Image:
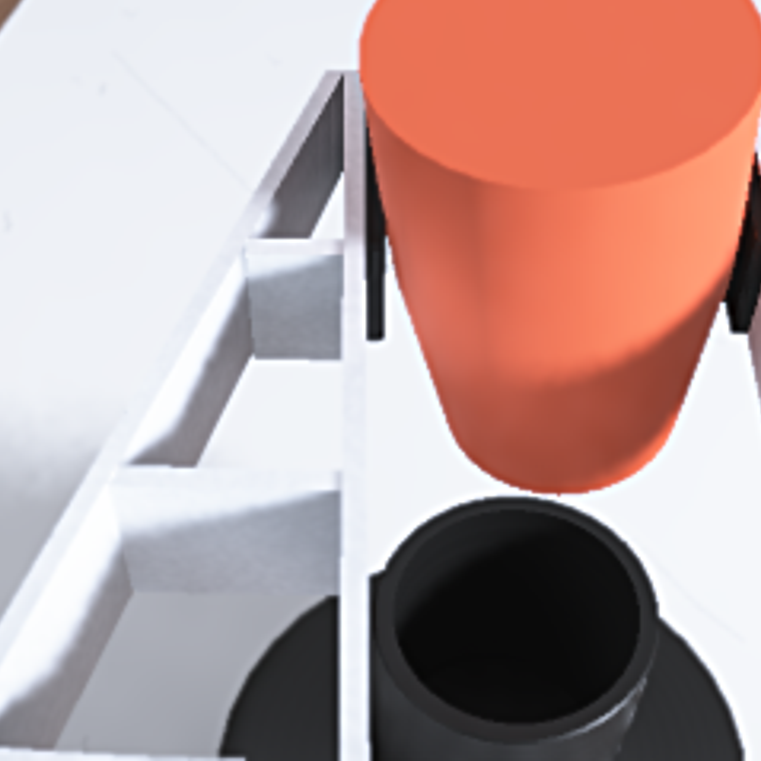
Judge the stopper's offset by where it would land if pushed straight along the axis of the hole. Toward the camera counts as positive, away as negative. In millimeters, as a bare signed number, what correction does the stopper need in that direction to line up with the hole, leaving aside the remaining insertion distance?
-1.5

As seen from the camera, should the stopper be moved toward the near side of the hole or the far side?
far

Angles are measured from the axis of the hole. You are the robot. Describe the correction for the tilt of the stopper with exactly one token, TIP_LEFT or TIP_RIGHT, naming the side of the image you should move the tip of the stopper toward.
TIP_LEFT

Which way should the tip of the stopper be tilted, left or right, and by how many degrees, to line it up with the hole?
Left, 5.4 degrees
